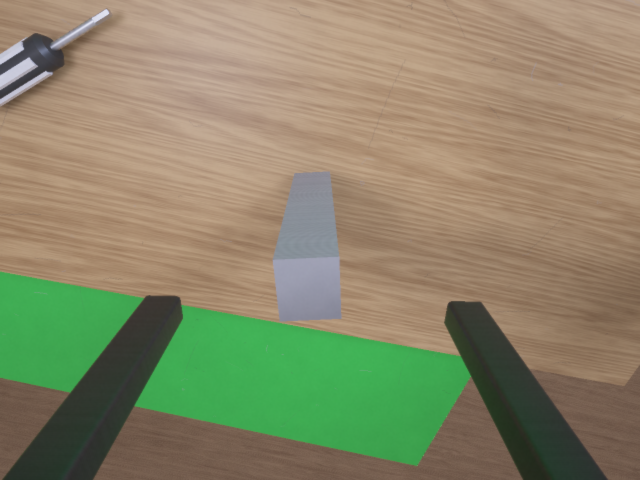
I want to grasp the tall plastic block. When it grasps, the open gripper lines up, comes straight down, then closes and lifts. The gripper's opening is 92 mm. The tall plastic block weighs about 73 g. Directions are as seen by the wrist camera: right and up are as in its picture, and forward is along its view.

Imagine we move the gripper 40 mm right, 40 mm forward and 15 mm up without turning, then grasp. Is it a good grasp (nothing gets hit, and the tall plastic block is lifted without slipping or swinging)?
No.
